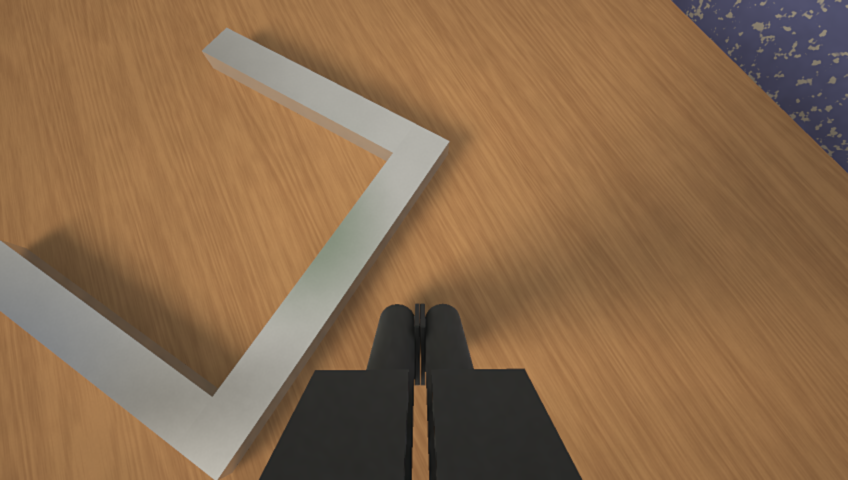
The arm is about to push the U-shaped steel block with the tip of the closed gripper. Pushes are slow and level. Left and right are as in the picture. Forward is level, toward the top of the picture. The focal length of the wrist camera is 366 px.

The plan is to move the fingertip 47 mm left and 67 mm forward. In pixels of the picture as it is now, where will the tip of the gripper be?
(315, 179)

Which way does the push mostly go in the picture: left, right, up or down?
up

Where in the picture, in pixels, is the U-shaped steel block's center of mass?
(260, 228)

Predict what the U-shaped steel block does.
It slides, and turns counterclockwise by about 25° (seen from above).
